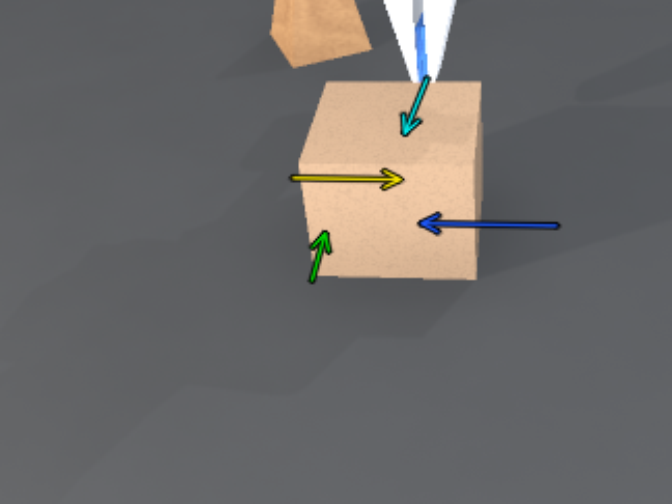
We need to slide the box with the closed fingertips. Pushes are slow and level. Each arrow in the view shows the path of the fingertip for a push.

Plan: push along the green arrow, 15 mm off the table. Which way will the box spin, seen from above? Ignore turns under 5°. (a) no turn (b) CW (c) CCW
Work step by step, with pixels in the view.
The push goes from [311, 281] to [325, 233].
In the view, it goes mostly up.
The center of mass is at [399, 177]. Projected to the push's height, it's at [400, 202].
The push's line passes left of the center of mass.
Pushing up, left of the center of mass, turns it clockwise.
Answer: b
